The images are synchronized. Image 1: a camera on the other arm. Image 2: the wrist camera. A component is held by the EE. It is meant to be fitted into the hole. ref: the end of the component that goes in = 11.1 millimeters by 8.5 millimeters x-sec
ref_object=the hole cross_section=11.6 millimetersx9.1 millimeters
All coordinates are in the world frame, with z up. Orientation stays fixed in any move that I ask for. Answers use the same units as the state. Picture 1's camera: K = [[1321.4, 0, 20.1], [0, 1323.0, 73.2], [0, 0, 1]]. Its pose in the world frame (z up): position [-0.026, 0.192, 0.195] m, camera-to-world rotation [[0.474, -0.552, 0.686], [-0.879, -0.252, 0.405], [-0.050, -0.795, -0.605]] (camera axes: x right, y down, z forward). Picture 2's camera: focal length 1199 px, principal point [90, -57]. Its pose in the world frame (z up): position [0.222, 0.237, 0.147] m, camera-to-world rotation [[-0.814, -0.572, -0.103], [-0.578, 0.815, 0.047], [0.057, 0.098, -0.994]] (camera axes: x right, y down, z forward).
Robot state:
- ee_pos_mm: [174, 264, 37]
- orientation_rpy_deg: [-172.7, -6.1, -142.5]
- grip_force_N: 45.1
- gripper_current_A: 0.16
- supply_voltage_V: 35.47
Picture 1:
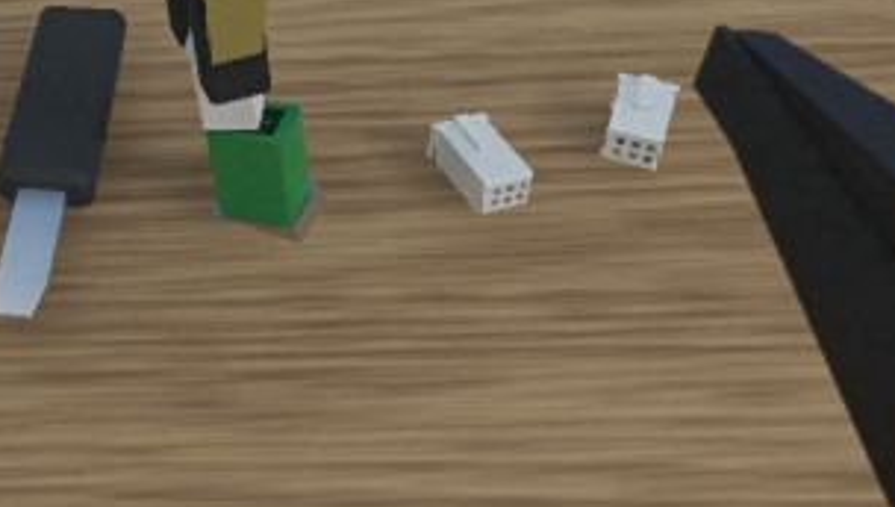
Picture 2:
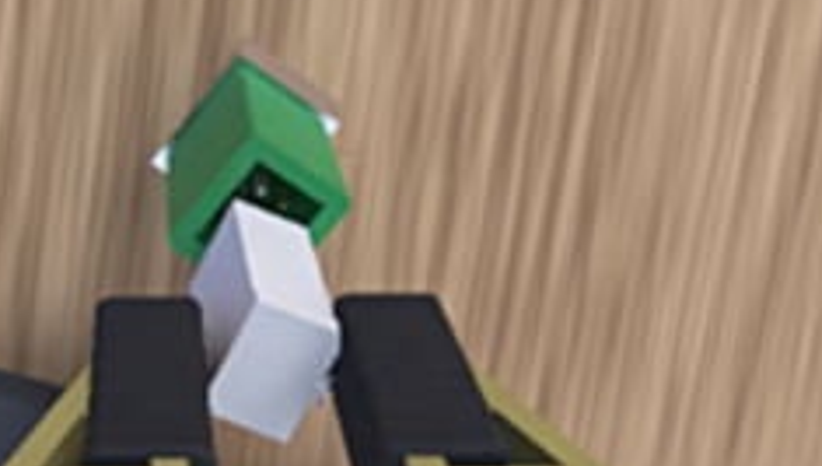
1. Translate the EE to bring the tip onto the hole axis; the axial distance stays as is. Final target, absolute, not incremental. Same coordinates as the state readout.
[175, 261, 38]
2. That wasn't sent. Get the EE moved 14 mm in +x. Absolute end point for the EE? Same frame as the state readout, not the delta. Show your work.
Now at [174, 264, 37]
Move by [14, 0, 0]
x: 174 + 14 = 188
y: 264 + 0 = 264
z: 37 + 0 = 37
Answer: [188, 264, 37]
